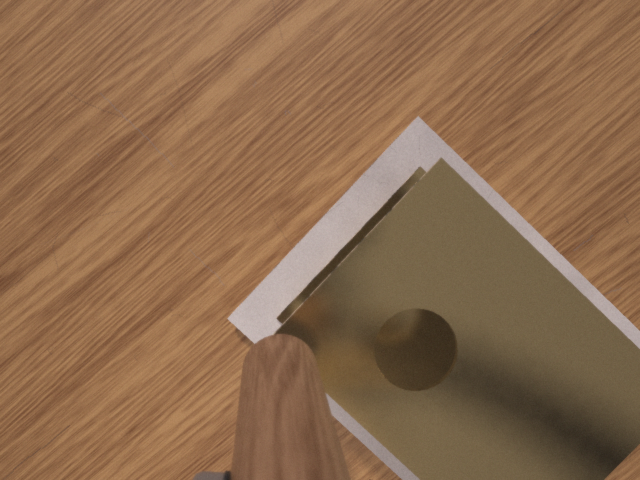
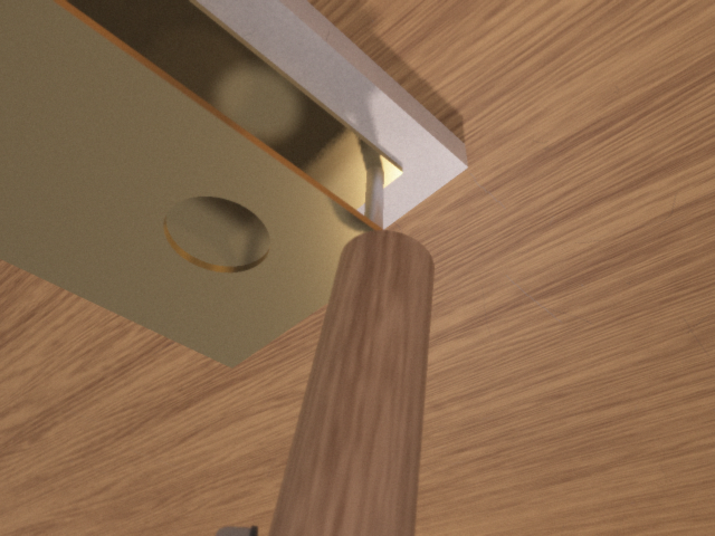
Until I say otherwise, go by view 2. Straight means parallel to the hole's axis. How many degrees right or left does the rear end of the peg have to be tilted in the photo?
7° right.
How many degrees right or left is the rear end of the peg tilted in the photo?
7° left.
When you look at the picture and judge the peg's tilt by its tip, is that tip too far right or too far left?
The tip is too far right.
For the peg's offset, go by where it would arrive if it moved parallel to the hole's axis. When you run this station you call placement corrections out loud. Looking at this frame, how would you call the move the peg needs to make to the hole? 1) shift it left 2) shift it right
1
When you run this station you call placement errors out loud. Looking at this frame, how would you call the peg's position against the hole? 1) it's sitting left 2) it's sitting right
2
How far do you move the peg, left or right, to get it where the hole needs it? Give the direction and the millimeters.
40.3 mm left
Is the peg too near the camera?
Yes
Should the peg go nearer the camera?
No
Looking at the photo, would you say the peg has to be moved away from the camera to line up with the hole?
Yes
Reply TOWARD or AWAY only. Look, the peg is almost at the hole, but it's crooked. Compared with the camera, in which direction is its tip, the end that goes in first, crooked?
AWAY
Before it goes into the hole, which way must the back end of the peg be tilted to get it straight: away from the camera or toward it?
The back end must be tilted 2° away from the camera.
